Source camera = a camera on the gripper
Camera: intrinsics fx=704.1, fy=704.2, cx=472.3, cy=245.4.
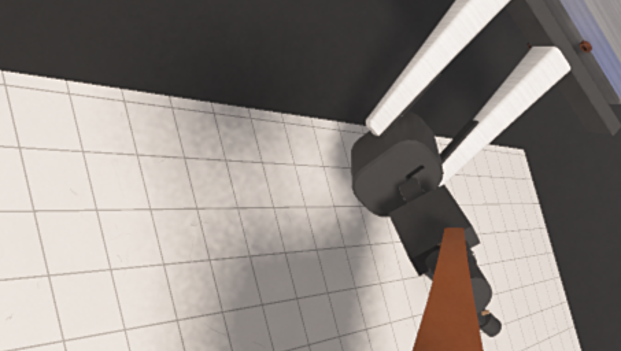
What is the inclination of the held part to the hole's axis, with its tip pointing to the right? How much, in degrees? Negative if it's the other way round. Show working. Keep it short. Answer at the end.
Tip at x=407, y=183
30 mm back along its center line: x=430, y=224
If it were straight, that would be at x=415, y=234
The difference has a component of 16.5 px to the right
At about 3.51 px/mm, that's 16.5 / 3.51 = 4.7 mm
Its tail end leans asin(4.7 / 30) = 9° that way, so its tip points to the left
So: -9

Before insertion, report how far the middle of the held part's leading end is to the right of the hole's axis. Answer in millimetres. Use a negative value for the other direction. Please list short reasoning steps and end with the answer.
Tip at x=407, y=183, hole at x=414, y=172
Gap along the axis ≈ 6.0 mm
Pushed straight in, it lands at x=405, y=174
Its miss has a component of 9.3 px to the left
Scale that way ≈ 3.06 px/mm
Offset = 9.3 / 3.06 = 3.0 mm
So: -3.0

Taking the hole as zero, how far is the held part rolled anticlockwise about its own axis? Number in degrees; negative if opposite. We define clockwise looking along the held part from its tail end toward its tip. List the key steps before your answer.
Across its tip, its midline runs from x=398, y=188 to x=416, y=178
Matched to the hole, that would run from x=399, y=189 to x=415, y=176
So it's rolled about 13° clockwise
So: -13

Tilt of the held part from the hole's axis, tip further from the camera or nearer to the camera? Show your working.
Tip at x=407, y=183
30 mm back along its center line: x=430, y=224
If it were straight, that would be at x=415, y=234
The difference has a component of 6.6 px nearer to the camera
At about 2.91 px/mm, that's 6.6 / 2.91 = 2.3 mm
Its tail end leans asin(2.3 / 30) = 4° that way, so its tip points further from the camera
So: further

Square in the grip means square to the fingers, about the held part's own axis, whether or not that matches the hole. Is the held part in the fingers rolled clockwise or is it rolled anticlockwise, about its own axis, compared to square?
anticlockwise

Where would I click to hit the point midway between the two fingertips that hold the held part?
x=455, y=258

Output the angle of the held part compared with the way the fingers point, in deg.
18°

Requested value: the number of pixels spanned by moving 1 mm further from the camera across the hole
2.7

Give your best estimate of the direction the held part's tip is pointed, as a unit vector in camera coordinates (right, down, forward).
[-0.30, -0.47, 0.83]

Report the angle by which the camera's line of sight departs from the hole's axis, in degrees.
29°

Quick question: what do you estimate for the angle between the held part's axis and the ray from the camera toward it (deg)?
27°

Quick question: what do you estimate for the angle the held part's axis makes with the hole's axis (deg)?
10°
